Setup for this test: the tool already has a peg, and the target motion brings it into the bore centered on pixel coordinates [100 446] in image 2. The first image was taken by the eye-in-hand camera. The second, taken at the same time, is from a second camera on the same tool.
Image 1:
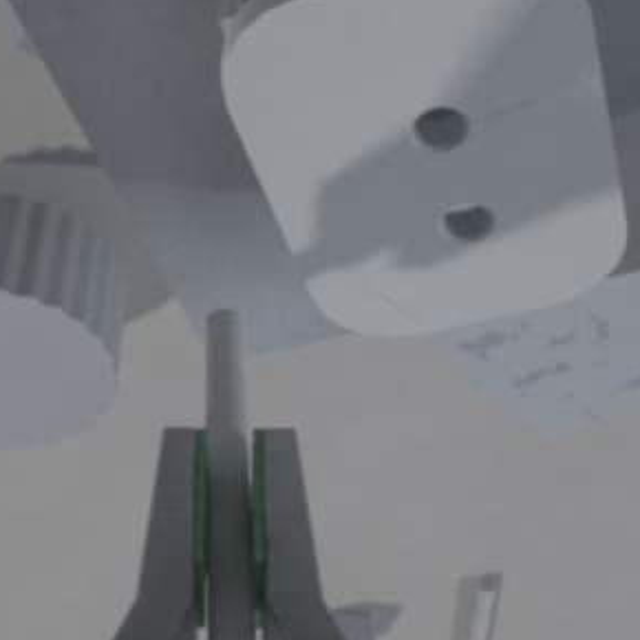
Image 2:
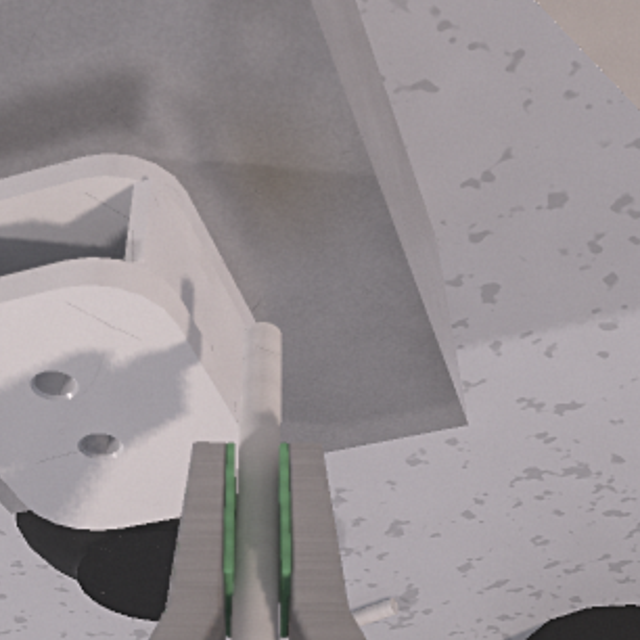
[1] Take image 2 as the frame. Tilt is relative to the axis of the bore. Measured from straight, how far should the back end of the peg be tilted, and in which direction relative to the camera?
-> 2°, away from the camera
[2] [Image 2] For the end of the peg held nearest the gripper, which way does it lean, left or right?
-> left
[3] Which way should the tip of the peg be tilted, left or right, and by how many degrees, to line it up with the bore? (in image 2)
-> Left, 2 degrees
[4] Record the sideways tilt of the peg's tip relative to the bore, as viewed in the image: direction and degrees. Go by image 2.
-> Right, 2°
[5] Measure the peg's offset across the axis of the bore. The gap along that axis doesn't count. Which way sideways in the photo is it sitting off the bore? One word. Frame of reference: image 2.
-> right
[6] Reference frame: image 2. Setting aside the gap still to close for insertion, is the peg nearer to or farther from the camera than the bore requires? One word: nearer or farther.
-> nearer
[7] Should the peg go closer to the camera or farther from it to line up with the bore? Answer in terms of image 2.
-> Farther
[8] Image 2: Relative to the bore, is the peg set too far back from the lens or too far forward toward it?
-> Too far forward toward the lens, 34 mm.
